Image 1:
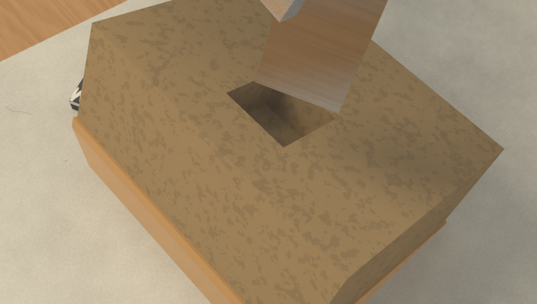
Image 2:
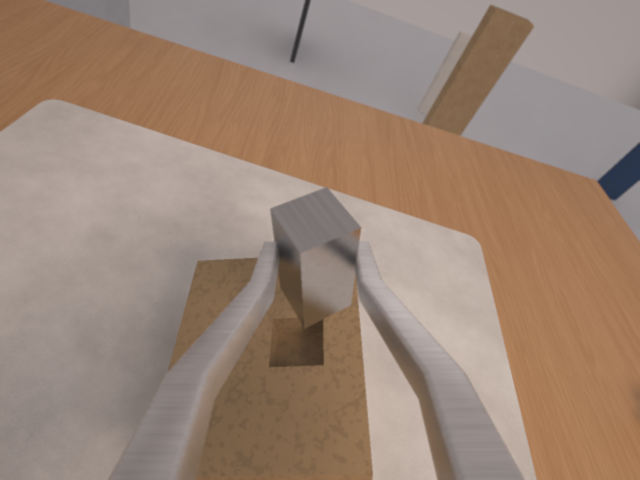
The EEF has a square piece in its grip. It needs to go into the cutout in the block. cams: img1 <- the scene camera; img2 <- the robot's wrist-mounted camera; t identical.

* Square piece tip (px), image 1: (306, 71)
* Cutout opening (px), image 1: (282, 106)
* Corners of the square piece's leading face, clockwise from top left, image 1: (277, 32), (354, 61), (338, 113), (254, 82)
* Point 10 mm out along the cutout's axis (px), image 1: (292, 82)
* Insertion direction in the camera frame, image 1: [-0.31, 0.66, 0.68]
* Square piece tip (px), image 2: (315, 296)
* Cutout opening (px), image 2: (297, 340)
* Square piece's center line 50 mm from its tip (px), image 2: (314, 220)
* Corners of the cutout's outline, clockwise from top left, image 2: (272, 318), (323, 316), (323, 365), (268, 367)
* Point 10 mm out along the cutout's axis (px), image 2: (294, 330)
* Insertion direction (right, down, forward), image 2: [0.08, 0.67, 0.74]
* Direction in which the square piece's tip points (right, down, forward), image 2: [0.00, 0.64, 0.77]
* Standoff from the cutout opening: 25.7 mm
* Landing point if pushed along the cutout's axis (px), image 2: (319, 324)
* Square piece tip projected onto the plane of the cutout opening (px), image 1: (277, 135)
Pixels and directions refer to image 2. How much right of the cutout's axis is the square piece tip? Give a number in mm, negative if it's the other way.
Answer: 12.3
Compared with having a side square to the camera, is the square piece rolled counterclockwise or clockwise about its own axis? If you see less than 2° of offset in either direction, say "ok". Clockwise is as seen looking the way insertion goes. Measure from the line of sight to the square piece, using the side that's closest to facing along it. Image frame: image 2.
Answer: Counterclockwise
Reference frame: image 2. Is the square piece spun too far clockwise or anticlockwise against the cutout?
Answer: anticlockwise
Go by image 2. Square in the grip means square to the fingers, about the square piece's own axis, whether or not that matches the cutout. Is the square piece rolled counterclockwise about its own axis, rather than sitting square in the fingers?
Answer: Yes
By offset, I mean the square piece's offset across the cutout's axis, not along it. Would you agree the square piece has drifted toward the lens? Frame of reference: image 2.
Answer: No
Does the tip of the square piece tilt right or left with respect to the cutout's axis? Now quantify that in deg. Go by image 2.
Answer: Left, 4°
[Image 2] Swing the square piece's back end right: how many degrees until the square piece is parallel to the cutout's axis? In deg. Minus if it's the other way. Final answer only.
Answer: -4
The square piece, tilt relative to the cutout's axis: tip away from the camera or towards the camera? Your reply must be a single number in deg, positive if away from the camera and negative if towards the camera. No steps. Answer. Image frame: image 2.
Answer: 3
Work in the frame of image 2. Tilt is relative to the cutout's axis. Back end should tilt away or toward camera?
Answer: away
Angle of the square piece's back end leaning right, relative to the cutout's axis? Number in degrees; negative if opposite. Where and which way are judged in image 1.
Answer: -4
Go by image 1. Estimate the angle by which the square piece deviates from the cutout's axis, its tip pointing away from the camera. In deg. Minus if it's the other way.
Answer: 3
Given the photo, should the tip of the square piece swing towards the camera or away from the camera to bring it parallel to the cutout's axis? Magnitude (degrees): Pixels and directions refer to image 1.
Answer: Towards, 3°
